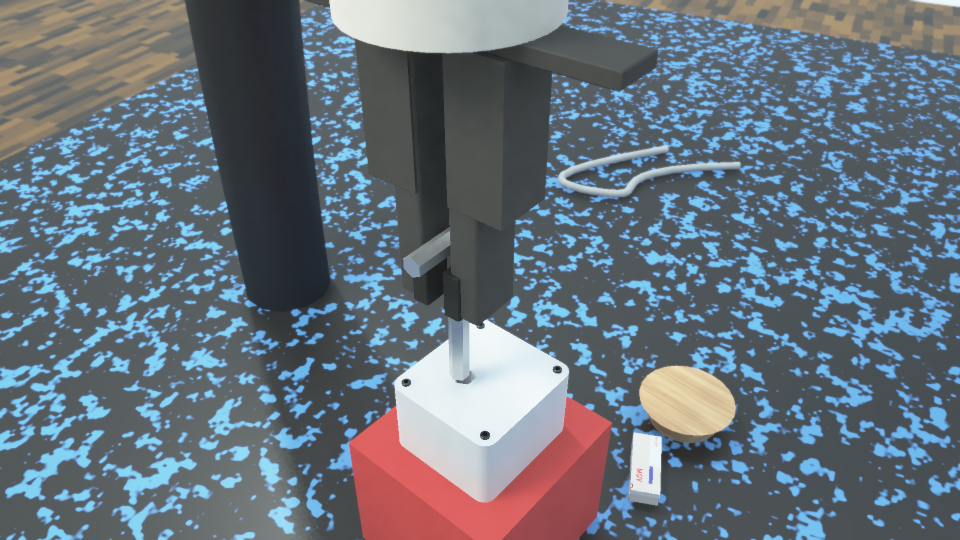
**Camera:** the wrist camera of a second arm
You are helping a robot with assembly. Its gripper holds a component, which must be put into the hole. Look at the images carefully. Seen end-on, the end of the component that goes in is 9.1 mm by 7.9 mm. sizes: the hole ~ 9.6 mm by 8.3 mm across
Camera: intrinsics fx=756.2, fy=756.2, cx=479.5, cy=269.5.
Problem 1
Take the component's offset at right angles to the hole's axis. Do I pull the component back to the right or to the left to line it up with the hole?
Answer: right

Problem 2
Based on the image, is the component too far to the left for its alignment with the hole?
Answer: Yes

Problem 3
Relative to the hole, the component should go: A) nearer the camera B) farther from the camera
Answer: B

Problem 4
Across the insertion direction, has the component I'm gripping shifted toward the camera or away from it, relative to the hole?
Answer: It has shifted toward the camera.

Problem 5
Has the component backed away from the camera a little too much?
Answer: No
